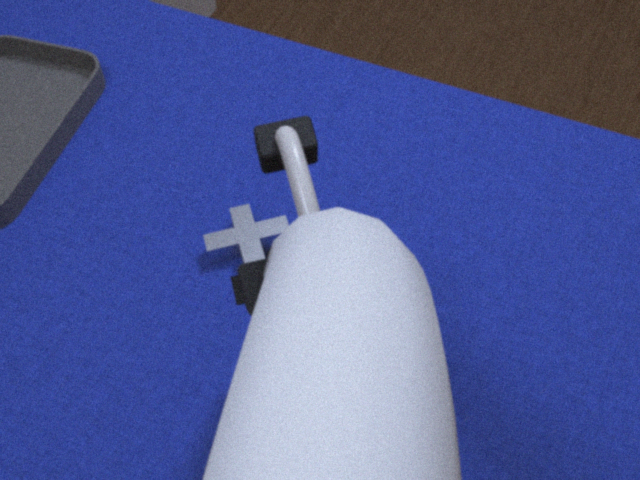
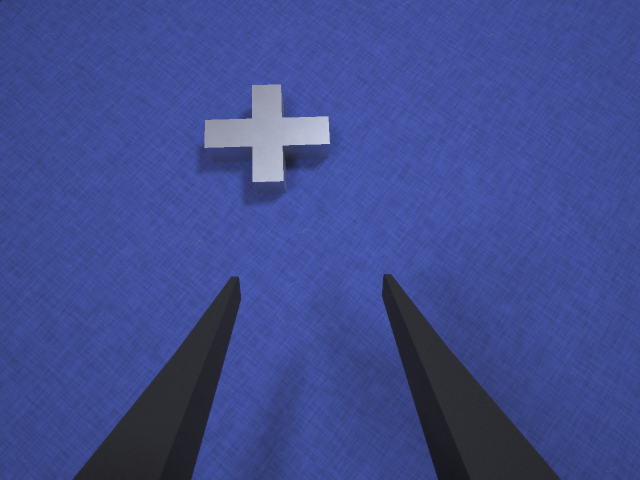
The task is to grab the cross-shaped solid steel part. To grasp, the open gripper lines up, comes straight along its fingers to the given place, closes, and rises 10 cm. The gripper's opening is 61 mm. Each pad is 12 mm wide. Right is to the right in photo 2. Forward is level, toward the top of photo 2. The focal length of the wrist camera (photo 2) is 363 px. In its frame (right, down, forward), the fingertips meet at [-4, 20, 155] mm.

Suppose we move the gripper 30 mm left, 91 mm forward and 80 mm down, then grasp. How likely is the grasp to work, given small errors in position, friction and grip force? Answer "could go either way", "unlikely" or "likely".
likely
